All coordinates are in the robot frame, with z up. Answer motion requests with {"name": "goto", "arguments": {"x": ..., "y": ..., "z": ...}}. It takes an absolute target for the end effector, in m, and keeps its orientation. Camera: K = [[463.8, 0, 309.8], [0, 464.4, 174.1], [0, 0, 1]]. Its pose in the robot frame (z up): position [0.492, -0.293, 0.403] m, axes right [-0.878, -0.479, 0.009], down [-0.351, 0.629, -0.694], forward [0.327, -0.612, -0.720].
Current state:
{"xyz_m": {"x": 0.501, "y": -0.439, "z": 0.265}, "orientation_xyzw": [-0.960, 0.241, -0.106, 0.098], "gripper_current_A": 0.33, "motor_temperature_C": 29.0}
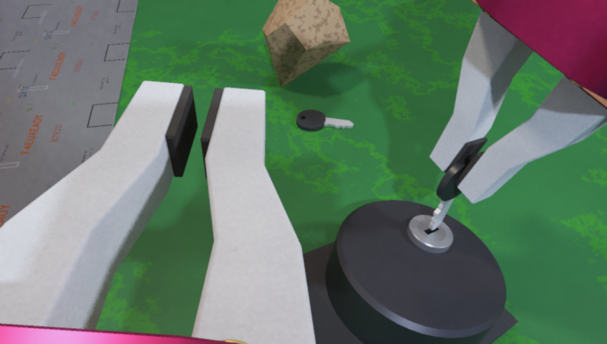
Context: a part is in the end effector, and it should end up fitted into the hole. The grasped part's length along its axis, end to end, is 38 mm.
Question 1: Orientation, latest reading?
[-0.960, 0.241, -0.106, 0.098]
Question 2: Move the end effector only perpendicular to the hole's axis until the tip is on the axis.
{"name": "goto", "arguments": {"x": 0.501, "y": -0.439, "z": 0.265}}
